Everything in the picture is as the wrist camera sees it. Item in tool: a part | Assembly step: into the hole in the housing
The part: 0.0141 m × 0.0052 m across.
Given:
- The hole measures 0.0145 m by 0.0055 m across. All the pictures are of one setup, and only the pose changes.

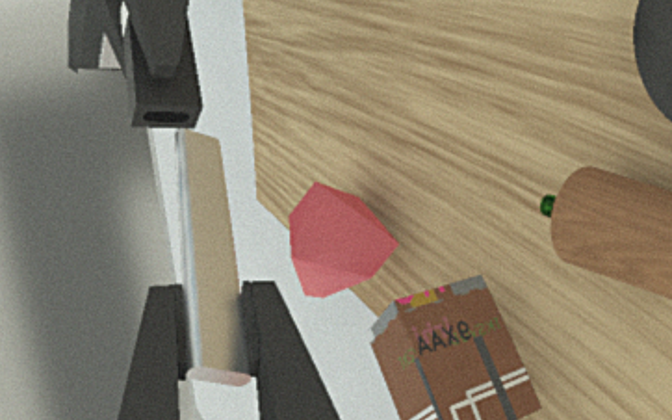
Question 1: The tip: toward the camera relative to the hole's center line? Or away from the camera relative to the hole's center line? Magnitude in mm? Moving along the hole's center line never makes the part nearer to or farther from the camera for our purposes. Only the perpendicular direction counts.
toward, 3 mm

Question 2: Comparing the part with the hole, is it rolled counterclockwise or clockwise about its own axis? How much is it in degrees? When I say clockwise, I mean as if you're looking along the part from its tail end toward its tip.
clockwise, 10°

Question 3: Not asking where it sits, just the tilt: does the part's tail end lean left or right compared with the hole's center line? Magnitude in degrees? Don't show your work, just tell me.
left, 2°

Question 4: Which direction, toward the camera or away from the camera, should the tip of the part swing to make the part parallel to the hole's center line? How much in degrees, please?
toward, 19°

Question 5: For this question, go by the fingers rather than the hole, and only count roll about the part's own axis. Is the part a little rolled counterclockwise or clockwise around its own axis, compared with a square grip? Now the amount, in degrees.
clockwise, 22°

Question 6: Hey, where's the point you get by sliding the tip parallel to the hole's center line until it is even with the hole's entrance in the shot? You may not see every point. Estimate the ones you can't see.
(192, 108)

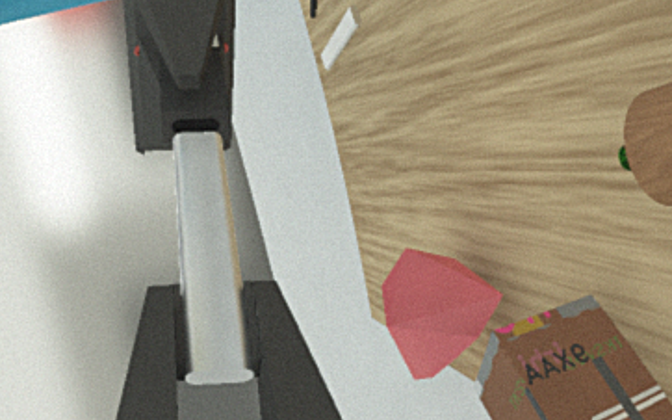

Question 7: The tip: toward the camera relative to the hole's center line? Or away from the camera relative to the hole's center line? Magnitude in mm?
0 mm

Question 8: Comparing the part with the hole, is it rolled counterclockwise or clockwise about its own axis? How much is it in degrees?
0°

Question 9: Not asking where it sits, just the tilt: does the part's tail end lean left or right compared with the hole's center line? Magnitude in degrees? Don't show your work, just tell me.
0°

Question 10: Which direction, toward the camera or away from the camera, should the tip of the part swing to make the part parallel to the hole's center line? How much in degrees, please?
0°

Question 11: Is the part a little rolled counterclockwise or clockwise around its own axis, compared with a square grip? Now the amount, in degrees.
0°

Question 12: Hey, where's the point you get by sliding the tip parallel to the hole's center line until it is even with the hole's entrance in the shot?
(195, 126)

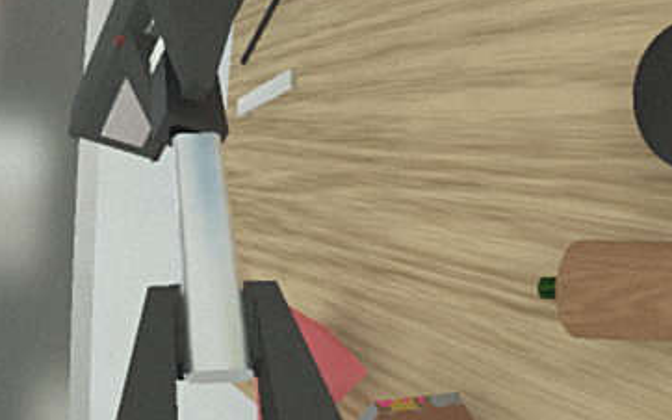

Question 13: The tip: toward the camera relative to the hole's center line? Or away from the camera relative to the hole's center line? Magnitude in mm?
toward, 3 mm

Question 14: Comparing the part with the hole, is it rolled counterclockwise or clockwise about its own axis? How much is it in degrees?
counterclockwise, 25°

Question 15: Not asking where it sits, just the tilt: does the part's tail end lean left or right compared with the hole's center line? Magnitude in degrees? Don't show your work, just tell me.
0°

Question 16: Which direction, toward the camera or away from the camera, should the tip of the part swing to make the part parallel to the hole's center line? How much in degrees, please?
0°

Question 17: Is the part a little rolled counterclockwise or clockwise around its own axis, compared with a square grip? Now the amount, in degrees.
0°

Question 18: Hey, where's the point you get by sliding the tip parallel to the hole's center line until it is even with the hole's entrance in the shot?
(195, 127)

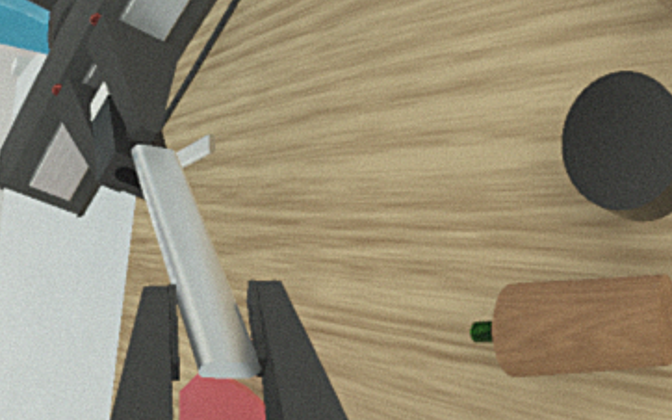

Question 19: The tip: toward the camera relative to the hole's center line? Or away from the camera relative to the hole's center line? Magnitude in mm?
toward, 8 mm

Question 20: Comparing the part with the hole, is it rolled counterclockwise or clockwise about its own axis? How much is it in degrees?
counterclockwise, 12°

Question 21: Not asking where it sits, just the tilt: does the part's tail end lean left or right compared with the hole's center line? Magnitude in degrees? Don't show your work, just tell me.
right, 4°

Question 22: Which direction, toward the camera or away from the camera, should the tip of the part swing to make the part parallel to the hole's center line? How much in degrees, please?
away, 3°

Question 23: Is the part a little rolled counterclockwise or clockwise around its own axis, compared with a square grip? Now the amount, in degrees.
clockwise, 22°

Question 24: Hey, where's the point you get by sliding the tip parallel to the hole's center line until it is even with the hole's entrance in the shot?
(154, 152)

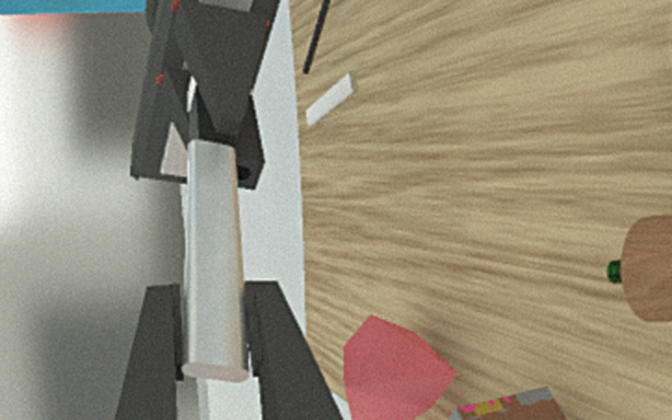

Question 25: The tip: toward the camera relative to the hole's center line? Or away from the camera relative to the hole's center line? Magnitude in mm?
toward, 9 mm

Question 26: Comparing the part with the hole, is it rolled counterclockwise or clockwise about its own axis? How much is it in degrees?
clockwise, 1°

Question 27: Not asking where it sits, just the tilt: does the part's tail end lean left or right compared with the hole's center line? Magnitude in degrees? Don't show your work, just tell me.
left, 2°

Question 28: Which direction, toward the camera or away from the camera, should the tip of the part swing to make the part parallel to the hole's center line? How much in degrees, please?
toward, 2°

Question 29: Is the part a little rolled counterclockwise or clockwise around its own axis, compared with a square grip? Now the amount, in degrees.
clockwise, 14°

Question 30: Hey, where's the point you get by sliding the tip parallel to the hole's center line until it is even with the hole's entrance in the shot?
(211, 149)

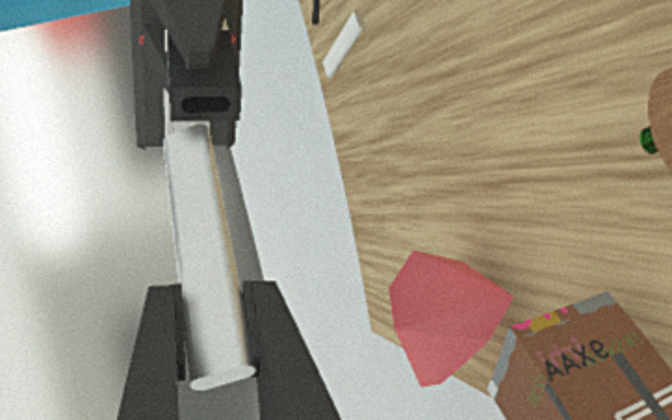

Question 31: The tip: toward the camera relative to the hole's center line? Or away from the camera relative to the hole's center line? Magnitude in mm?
away, 7 mm

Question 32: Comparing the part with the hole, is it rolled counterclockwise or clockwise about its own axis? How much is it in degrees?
counterclockwise, 24°

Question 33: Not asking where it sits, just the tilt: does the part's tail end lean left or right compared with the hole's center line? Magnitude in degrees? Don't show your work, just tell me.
right, 2°

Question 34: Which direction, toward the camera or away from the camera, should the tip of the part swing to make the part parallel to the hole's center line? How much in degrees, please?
away, 4°

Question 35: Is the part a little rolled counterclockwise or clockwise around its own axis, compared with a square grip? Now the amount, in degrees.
counterclockwise, 23°

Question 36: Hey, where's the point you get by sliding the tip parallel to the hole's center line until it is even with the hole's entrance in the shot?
(185, 128)

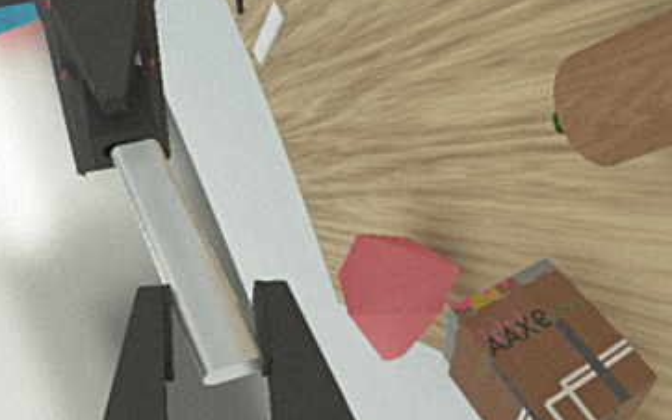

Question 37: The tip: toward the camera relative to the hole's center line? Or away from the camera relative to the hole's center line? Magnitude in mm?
toward, 3 mm

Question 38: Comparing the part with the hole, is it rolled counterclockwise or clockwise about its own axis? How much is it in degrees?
clockwise, 3°

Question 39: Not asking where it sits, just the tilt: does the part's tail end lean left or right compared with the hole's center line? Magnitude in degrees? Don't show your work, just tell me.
right, 8°

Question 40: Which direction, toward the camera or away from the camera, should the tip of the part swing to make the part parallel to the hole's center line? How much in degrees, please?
0°

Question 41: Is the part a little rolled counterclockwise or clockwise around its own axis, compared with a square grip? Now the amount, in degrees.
0°

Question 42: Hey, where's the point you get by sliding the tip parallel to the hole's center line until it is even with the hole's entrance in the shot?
(132, 138)

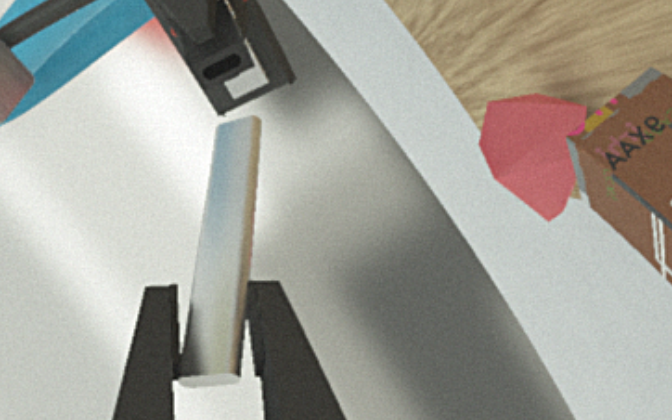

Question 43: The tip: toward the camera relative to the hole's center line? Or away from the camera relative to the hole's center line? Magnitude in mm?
toward, 4 mm

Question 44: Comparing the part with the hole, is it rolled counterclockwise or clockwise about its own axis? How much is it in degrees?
clockwise, 2°

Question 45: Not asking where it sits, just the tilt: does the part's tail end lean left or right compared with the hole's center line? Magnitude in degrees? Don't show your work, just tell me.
left, 15°

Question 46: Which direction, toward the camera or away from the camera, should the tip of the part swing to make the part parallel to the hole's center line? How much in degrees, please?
away, 3°

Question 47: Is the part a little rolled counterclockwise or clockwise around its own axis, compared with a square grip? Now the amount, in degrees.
counterclockwise, 26°

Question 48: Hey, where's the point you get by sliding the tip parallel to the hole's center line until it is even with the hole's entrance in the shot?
(216, 56)
